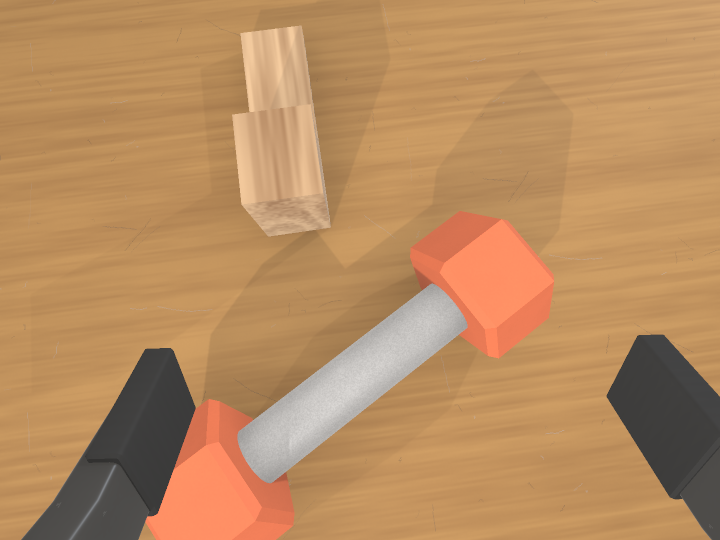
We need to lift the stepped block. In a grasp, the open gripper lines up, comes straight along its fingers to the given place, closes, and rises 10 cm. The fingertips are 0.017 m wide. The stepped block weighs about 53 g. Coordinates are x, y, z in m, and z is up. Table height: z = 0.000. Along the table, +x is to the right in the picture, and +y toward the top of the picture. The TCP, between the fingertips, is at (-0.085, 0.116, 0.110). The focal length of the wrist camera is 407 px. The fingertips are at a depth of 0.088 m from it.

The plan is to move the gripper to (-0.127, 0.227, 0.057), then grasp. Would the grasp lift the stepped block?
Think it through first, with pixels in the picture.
Open fingertips: (155, 73) and (395, 68)
Their height above the table: 0.057 m
Way in: clear.
Between the pads: nothing. They close 0.004 m to the side of it.
Answer: No

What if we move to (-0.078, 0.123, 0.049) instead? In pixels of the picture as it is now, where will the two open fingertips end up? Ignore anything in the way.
(277, 342) and (533, 335)

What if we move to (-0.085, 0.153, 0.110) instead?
(198, 212) and (601, 202)

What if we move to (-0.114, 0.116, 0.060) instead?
(162, 366) and (442, 358)

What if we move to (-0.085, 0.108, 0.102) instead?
(197, 412) and (602, 400)
